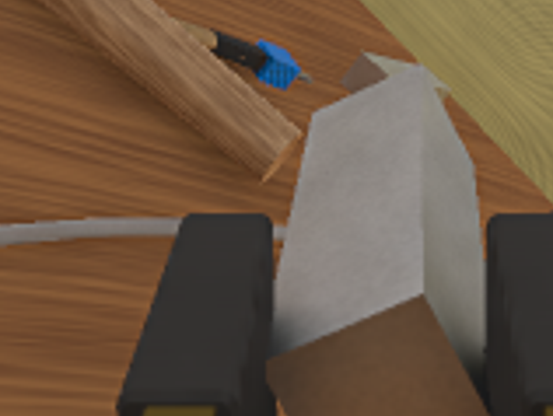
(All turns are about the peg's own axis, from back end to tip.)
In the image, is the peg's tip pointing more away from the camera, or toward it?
Away
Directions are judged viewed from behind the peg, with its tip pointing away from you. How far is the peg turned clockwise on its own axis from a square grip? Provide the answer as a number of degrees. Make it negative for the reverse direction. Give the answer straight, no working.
-26.4
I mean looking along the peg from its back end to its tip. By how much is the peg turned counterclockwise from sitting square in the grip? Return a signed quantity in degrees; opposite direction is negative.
26.4
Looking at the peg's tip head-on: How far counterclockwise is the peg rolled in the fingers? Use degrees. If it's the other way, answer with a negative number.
-26.4
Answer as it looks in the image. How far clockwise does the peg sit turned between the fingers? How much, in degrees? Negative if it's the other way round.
-26.4
